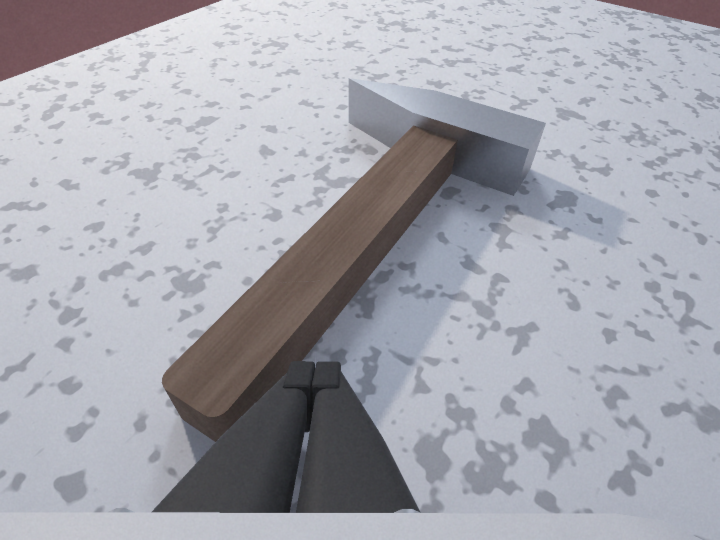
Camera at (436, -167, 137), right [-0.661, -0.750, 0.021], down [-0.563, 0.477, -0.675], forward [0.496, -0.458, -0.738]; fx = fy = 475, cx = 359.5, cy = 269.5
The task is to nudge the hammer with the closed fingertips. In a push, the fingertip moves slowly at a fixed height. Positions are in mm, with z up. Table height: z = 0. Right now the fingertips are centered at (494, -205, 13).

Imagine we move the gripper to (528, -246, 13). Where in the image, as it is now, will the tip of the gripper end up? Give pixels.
(346, 252)

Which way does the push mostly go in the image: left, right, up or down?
up

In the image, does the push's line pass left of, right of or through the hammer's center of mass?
Left of it

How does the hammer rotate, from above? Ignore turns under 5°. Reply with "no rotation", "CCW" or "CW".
CW

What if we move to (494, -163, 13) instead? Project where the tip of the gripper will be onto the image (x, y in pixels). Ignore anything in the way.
(181, 481)
